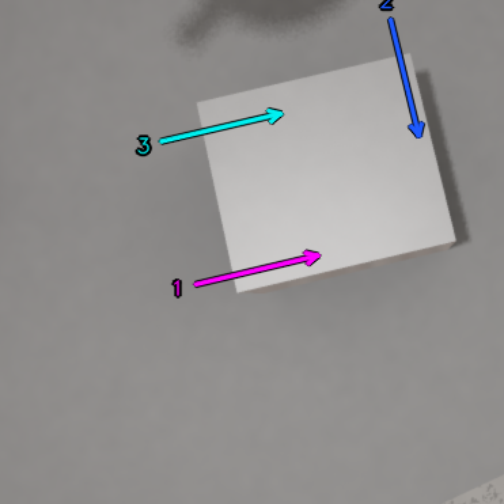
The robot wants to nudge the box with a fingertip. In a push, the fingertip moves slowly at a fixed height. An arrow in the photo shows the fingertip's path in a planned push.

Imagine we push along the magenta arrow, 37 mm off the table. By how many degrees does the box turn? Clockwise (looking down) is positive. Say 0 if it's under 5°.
-23
